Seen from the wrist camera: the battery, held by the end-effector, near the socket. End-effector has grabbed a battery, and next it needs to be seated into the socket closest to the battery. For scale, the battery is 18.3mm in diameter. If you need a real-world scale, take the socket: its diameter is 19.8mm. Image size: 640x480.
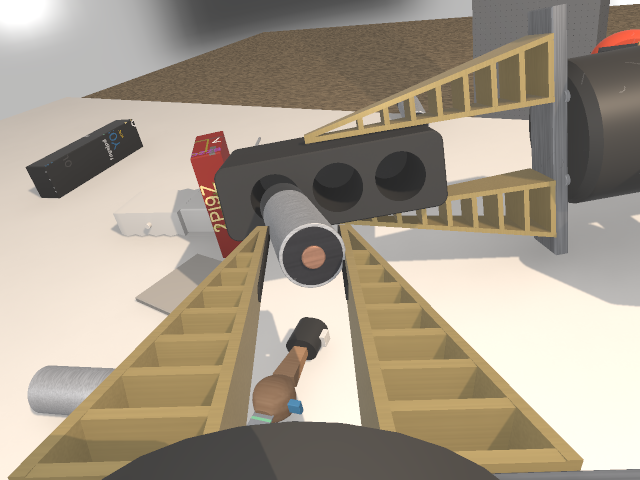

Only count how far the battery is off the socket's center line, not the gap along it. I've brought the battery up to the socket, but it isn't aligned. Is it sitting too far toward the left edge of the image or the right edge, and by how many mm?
The right edge, 3.4 mm
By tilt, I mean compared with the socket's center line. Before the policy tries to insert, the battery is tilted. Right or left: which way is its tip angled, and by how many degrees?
Left, 9 degrees
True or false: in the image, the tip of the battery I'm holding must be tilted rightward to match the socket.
True
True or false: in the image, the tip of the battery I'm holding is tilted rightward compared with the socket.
False
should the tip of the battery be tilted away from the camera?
no
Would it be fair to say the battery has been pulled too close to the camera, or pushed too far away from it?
pushed
